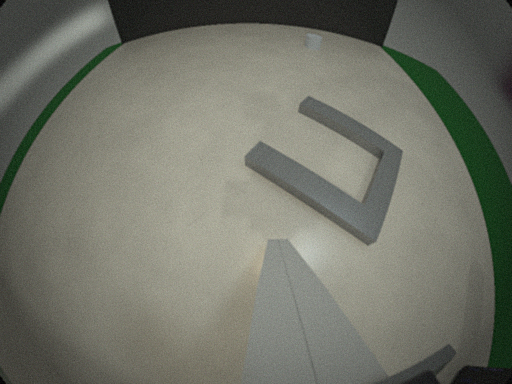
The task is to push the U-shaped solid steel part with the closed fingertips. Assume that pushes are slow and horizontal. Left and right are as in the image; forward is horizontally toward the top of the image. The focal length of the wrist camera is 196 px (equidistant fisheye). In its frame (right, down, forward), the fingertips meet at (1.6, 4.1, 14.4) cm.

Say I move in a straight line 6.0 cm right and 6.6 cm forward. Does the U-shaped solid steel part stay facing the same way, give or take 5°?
Yes.

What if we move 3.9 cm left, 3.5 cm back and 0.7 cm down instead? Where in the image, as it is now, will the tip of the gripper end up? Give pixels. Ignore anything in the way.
(225, 291)
